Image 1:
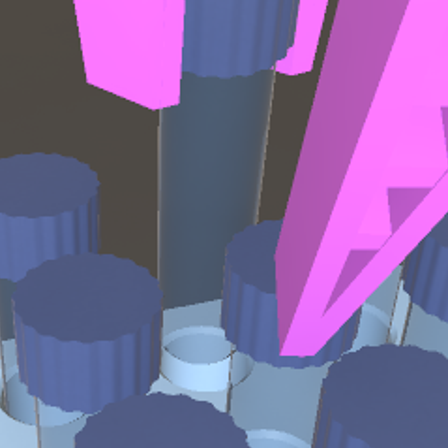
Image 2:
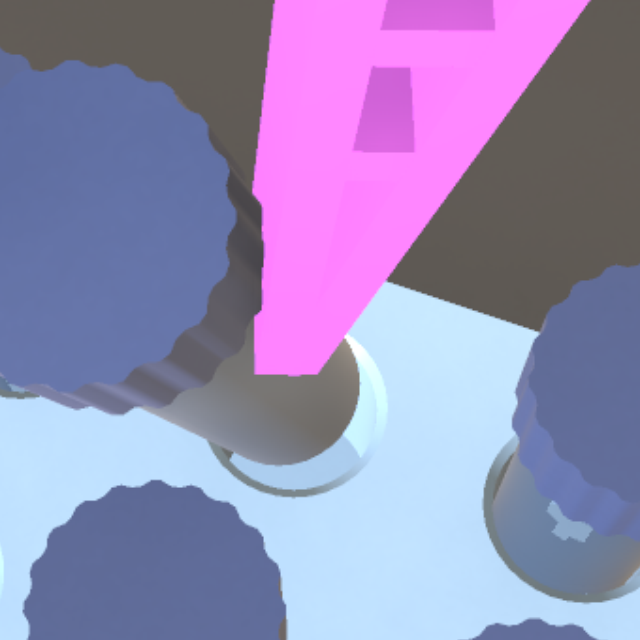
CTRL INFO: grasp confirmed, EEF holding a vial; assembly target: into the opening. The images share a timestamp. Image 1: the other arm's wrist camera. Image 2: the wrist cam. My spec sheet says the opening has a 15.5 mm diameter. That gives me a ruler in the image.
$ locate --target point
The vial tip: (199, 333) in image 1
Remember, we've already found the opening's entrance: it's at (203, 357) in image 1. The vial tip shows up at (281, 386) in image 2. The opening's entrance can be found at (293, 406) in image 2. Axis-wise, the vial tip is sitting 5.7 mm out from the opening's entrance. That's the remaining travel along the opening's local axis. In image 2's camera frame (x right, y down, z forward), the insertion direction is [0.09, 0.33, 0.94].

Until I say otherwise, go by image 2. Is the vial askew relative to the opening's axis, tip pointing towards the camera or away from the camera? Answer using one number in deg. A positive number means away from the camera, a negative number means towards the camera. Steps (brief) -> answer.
Tip at (281, 386)
50 mm back along its center line: (152, 287)
If it were straight, that would be at (271, 158)
The difference has a component of 117.1 px towards the camera
At about 14.57 px/mm, that's 117.1 / 14.57 = 8.0 mm
Its upper end leans asin(8.0 / 50) = 9° that way, so its tip points away from the camera
Final answer: 9

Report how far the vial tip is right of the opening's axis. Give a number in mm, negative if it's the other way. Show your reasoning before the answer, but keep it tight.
Tip at (281, 386), opening at (293, 406)
Gap along the axis ≈ 5.7 mm
Pushed straight in, it lands at (281, 404)
Its miss has a component of 11.7 px left
Scale that way ≈ 10.79 px/mm
Offset = 11.7 / 10.79 = 1.1 mm
Final answer: -1.1

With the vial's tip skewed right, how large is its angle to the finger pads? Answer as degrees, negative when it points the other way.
14

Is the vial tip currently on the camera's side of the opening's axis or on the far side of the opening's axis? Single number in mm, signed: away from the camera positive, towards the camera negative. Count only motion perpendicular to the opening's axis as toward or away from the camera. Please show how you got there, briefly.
Image 2: tip at (281, 386), opening at (293, 406)
Image 1: tip at (199, 333), opening at (203, 357)
Let g be the gap along the axis, d the offset away from image 2's camera, and s the offset to the right in image 2
s ≈ -1.1 mm
In image 2 it looks 1.8 mm out along the axis: 0.28 g + 0.96 d + 0.01 s = 1.8
In image 1 it looks 4.0 mm out along the axis: 0.77 g + 0.45 d + 0.46 s = 4.0
Solving: g = 5.7 mm, d = 0.2 mm
Final answer: 0.2

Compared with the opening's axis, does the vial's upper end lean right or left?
left

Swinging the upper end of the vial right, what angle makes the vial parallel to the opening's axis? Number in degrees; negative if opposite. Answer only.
9

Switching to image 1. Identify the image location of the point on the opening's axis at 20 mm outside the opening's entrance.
(210, 260)

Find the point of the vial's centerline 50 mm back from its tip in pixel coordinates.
(216, 88)

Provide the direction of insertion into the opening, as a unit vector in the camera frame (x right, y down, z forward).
[-0.01, 0.79, 0.62]

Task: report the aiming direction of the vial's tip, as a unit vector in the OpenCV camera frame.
[0.01, 0.63, 0.78]

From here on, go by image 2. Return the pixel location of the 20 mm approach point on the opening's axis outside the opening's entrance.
(292, 338)

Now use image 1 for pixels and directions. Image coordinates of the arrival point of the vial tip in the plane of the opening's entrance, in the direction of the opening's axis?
(198, 359)
